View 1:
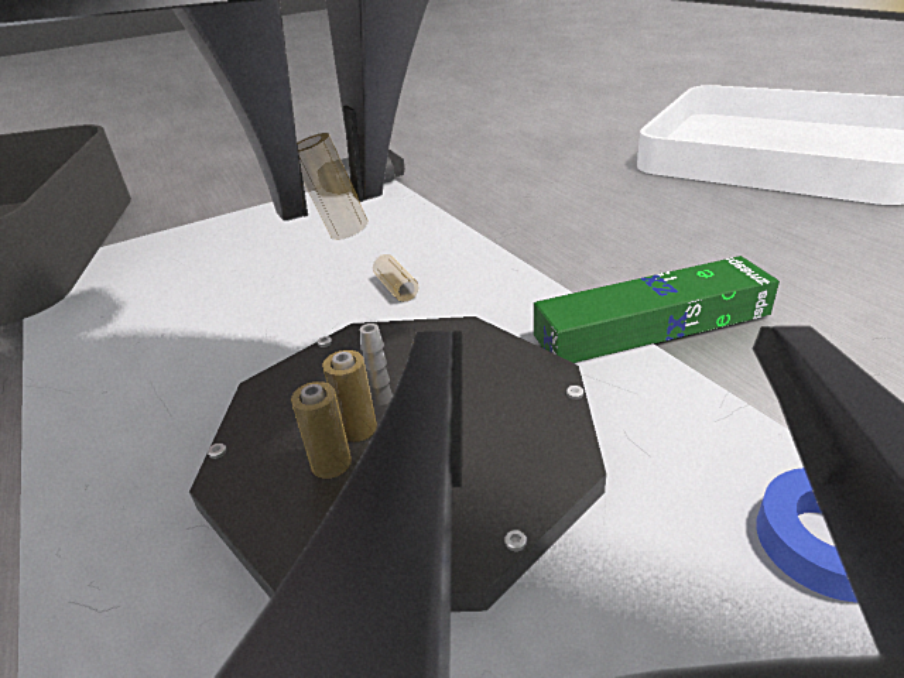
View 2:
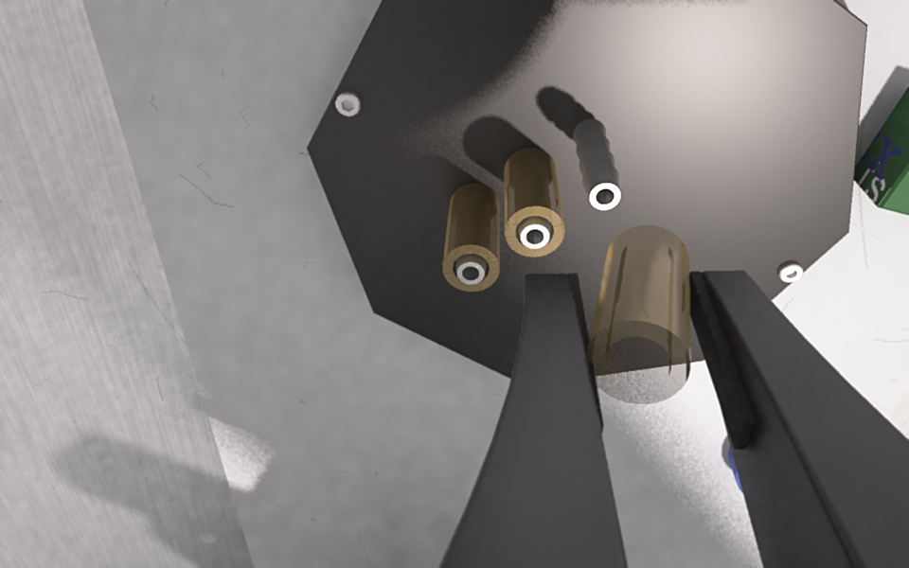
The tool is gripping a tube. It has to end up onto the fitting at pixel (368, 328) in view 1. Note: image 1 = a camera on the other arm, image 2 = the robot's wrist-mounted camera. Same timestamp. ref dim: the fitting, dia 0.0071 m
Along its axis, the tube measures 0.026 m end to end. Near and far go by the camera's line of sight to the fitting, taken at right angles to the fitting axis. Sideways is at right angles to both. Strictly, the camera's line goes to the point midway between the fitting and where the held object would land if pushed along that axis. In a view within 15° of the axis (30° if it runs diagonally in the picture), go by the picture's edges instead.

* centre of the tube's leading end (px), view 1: [349, 229]
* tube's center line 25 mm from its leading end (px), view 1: [309, 145]
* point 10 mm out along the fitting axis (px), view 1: [363, 300]
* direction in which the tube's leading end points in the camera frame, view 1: [0.32, 0.76, 0.56]
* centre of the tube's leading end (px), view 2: [647, 260]
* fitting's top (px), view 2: [605, 196]
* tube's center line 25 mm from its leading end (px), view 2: [637, 360]
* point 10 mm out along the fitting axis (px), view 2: [612, 225]
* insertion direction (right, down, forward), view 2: [0.05, -0.59, 0.80]
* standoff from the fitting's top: 29.6 mm
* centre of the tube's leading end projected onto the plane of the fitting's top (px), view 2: [618, 167]
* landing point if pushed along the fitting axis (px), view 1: [366, 317]
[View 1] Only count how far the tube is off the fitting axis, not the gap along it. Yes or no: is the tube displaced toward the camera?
No
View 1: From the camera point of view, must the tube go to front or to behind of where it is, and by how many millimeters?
To front, 6.3 mm
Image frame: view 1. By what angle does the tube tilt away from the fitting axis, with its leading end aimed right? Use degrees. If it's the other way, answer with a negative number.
14
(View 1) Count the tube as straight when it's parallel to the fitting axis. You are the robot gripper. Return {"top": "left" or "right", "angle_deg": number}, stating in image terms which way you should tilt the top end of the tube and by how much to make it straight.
{"top": "right", "angle_deg": 14}
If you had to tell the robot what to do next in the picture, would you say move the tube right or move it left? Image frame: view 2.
I'd say move it left.
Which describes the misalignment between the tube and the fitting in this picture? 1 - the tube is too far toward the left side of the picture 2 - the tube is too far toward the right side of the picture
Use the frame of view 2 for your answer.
2
